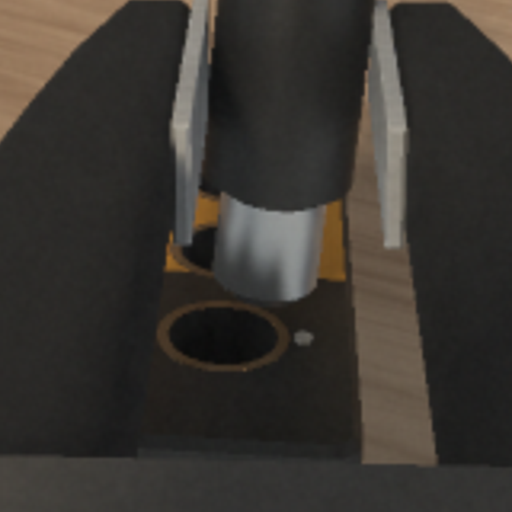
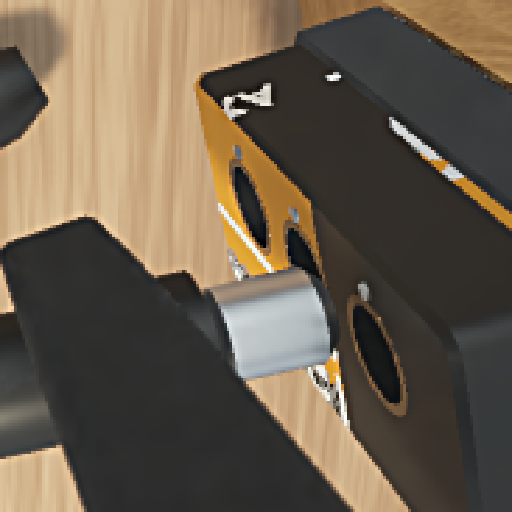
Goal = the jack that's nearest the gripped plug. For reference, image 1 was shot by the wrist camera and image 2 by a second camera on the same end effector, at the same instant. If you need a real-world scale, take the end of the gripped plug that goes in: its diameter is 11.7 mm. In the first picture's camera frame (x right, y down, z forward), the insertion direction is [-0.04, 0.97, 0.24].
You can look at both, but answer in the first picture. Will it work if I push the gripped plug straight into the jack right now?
Not yet. Tilt the gripped plug's tail end 3.3° left, pivoting on its leading end. Move the gripped plug 4.2 mm left and 4.9 mm toward the camera. Then slide it straight in.
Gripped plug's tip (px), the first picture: (263, 288)
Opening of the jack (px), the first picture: (223, 335)
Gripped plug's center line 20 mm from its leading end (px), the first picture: (282, 122)
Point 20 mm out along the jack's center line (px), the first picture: (230, 166)
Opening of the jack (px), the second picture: (376, 354)
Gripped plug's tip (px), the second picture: (324, 311)
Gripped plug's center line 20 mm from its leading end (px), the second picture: (152, 351)
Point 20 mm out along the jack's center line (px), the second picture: (201, 402)
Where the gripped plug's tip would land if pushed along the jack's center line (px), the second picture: (352, 303)
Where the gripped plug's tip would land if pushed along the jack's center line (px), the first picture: (262, 314)
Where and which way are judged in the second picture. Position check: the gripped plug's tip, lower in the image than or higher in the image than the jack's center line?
Higher
